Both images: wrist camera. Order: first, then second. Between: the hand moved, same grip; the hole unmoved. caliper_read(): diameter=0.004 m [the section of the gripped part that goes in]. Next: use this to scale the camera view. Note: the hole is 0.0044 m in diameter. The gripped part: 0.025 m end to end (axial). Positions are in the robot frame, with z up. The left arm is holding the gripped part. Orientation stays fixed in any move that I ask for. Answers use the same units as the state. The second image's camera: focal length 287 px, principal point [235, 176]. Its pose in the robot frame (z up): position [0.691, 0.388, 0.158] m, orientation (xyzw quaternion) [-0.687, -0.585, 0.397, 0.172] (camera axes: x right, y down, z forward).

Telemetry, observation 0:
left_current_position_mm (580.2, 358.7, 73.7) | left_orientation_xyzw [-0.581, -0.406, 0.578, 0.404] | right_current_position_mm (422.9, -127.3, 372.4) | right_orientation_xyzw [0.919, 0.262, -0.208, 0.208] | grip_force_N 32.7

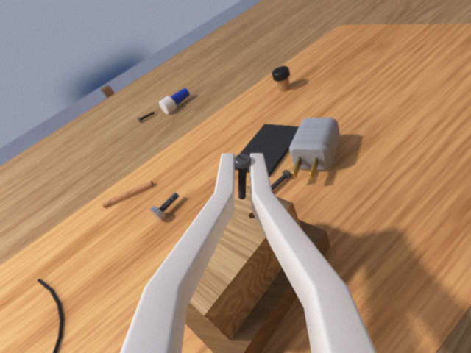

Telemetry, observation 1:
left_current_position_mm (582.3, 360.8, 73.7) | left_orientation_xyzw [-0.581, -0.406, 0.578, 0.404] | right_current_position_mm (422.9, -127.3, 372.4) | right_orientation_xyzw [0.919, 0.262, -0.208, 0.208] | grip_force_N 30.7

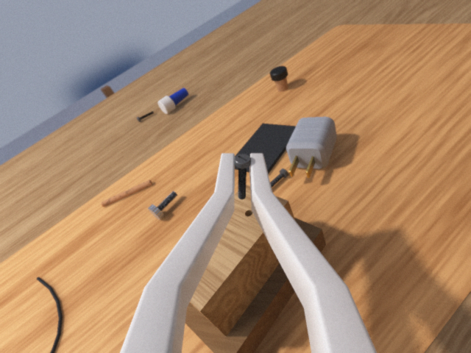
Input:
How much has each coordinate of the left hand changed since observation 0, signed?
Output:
(2.1, 2.1, 0.0)
